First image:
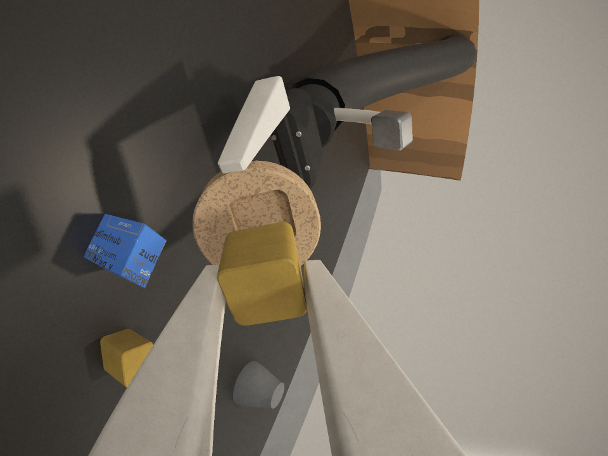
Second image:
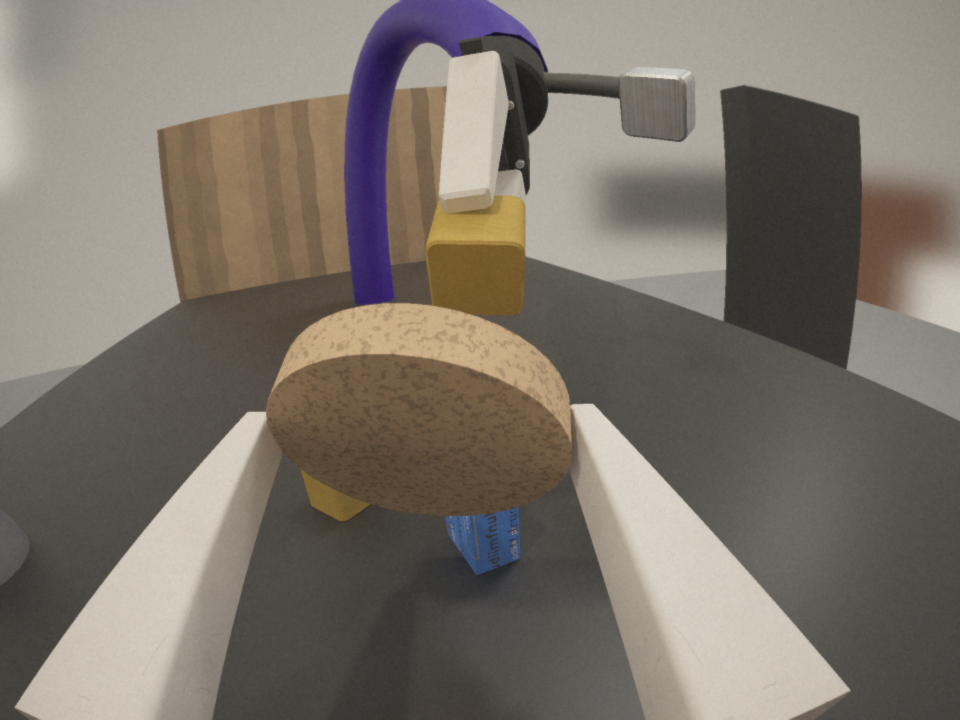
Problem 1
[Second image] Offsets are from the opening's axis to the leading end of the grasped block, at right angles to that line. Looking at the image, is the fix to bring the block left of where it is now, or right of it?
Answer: The fix is to bring it left.
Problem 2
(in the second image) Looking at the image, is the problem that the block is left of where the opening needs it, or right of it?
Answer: It's right of it.
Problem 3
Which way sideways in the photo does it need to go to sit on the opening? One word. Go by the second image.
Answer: left
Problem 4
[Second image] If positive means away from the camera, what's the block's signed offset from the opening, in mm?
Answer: -3.2 mm
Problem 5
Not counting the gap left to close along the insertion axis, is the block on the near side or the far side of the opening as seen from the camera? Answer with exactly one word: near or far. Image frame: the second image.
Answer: near
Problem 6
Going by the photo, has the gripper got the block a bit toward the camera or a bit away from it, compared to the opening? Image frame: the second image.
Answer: A bit toward the camera, 3.2 mm.
